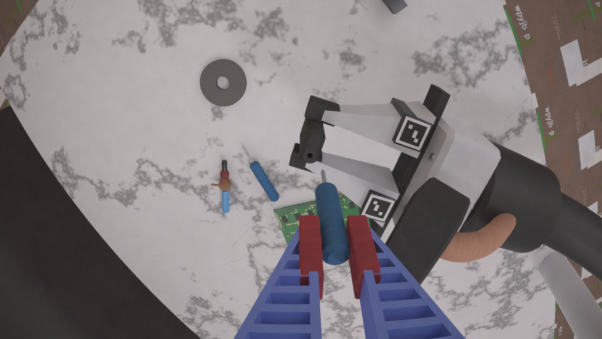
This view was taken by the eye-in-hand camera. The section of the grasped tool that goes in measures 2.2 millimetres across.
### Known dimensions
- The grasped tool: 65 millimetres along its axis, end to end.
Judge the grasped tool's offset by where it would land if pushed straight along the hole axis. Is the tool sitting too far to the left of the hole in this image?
No

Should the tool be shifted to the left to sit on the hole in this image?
Yes

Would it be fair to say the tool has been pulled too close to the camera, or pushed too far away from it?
pushed

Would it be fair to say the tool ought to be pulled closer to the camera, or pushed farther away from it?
pulled

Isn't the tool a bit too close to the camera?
No
